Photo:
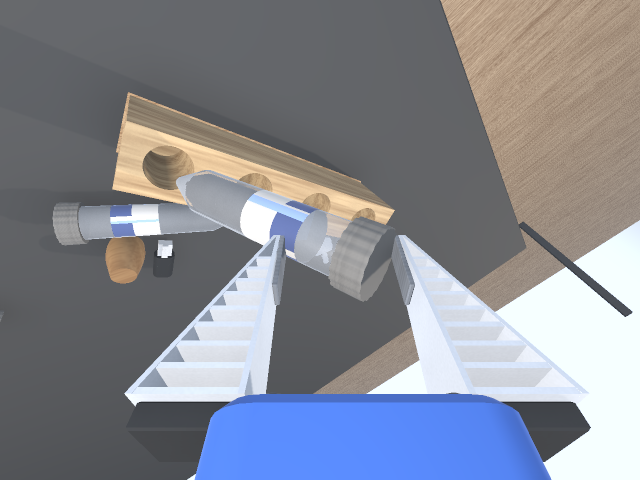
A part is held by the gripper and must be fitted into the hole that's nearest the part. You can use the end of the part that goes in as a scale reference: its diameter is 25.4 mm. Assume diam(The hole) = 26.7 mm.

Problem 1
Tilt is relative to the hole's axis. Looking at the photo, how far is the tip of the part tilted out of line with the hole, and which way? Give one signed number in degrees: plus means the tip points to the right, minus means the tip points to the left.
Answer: -30°
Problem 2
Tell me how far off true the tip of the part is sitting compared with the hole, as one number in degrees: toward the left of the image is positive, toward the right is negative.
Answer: 30°
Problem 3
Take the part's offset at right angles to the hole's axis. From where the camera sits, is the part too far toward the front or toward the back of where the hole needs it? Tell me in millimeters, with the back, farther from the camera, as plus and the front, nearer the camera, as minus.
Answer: +8.0 mm
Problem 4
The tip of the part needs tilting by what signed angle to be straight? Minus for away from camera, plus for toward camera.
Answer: +4°
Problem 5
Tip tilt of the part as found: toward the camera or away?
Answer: As found, the tip is tilted 4° away from the camera.
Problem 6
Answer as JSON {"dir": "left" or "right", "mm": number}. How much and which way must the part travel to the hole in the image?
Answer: {"dir": "left", "mm": 4.7}
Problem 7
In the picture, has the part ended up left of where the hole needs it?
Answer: No
